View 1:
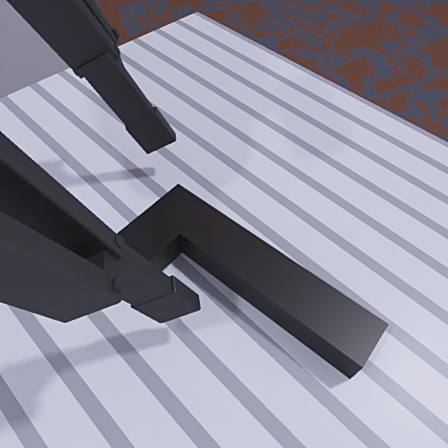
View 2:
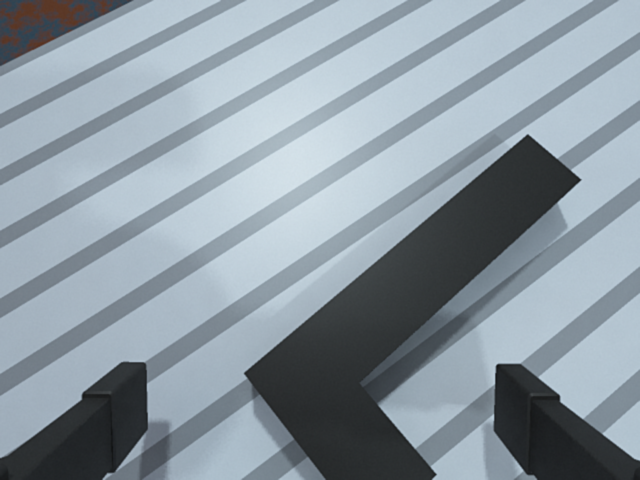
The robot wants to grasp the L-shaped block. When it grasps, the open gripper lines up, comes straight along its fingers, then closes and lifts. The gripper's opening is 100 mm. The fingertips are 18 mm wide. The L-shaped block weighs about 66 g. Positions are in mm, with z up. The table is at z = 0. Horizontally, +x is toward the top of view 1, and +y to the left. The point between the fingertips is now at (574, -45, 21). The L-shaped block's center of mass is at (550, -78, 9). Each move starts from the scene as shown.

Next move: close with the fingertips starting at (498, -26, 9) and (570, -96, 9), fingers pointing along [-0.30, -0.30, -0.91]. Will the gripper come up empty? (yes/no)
no

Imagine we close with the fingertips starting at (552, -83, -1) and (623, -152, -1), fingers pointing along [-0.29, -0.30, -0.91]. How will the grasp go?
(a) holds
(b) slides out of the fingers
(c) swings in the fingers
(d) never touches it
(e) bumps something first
e

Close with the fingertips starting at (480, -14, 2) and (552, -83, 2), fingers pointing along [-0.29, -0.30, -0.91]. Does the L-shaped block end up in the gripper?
No

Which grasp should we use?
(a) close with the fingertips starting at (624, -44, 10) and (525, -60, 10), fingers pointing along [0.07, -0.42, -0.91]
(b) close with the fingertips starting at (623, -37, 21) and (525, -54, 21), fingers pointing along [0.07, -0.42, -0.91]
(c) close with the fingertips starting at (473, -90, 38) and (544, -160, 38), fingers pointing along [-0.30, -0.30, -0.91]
(a)

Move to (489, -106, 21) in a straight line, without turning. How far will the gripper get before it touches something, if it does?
About 31 mm

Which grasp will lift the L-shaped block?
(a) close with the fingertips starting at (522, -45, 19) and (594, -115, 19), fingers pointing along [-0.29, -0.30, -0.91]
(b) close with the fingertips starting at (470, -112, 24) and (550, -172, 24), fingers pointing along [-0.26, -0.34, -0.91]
(a)

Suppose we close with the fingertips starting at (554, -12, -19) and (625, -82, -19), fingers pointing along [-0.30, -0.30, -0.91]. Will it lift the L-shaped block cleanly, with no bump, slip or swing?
No.
